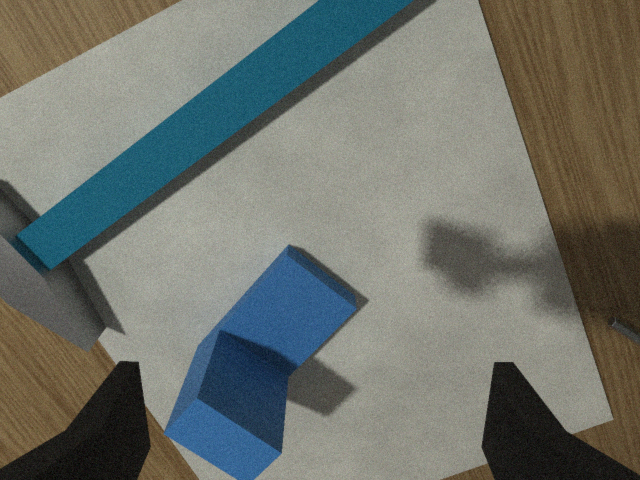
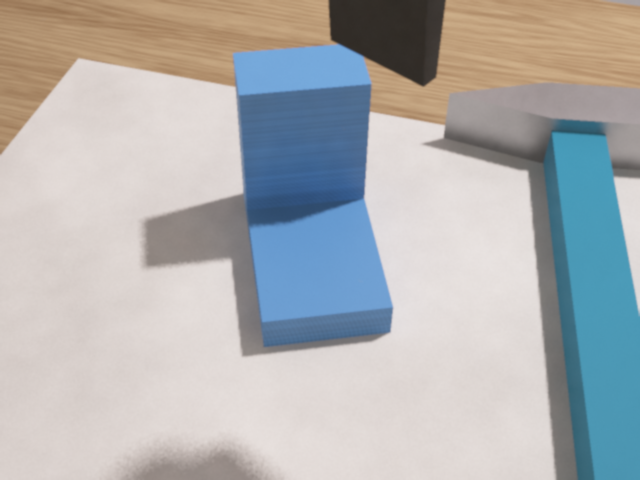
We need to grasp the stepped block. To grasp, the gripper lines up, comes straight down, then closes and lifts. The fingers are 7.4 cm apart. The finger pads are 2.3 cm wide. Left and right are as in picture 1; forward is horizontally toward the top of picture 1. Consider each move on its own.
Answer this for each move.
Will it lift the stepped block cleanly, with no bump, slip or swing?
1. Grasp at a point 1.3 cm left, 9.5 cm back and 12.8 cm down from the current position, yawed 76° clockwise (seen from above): No.
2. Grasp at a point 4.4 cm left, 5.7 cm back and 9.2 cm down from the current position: No.
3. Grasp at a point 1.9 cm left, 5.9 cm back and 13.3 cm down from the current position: No.
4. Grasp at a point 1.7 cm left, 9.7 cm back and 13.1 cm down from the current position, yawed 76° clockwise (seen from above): No.
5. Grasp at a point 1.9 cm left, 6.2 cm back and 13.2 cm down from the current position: No.
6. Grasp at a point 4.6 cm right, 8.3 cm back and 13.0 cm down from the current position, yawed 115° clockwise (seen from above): No.
